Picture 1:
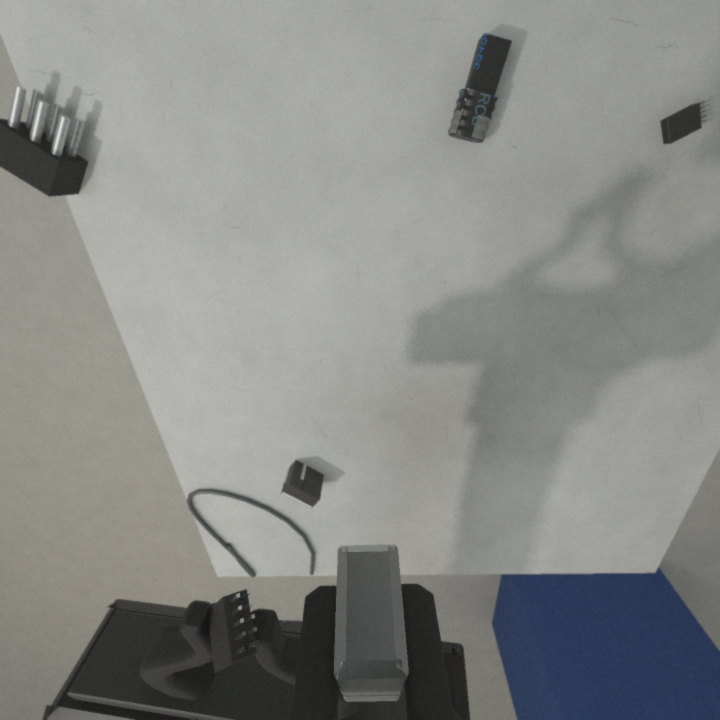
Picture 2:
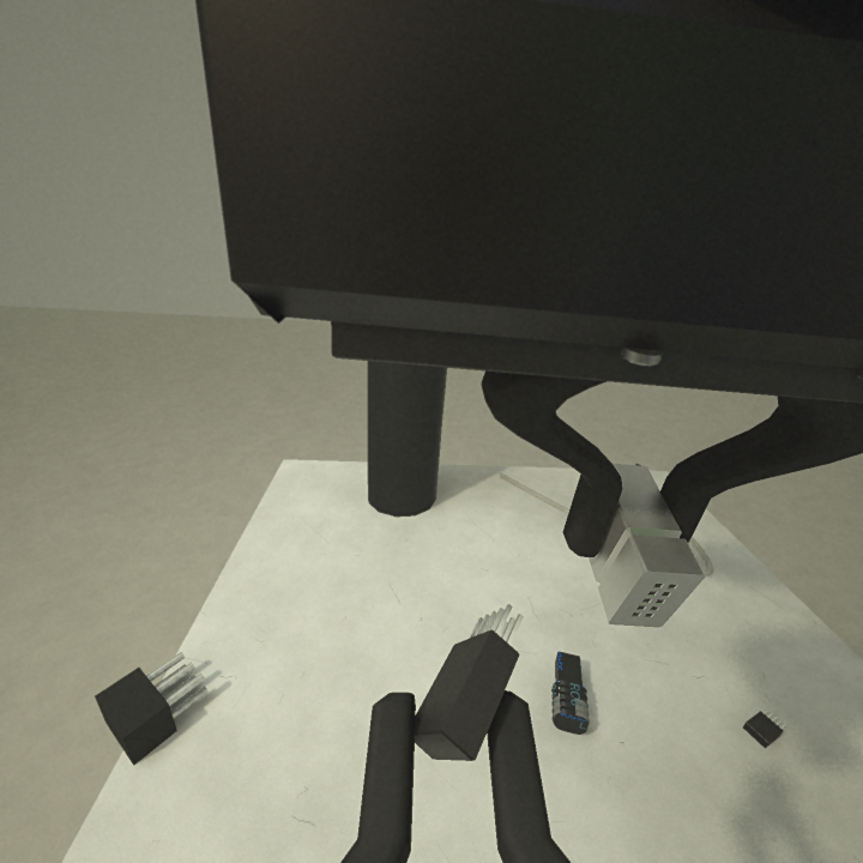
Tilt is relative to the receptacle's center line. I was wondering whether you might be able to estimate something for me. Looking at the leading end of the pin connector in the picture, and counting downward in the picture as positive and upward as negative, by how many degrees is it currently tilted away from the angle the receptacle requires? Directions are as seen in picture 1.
+2°
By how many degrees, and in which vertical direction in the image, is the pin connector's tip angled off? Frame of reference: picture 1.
2° down
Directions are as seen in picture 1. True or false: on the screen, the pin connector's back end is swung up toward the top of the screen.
True
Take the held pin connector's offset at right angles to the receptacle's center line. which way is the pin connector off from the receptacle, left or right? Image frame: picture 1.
left
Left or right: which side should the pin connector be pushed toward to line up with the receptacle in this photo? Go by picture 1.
right
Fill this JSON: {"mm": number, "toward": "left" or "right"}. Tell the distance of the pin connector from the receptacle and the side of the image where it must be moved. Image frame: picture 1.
{"mm": 28, "toward": "right"}
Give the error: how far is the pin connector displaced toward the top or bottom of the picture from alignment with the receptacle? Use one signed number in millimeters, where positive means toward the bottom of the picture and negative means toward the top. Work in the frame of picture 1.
-5 mm
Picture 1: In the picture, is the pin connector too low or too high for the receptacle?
It's too high in the picture.
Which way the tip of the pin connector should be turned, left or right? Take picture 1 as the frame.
It should be turned to the left.
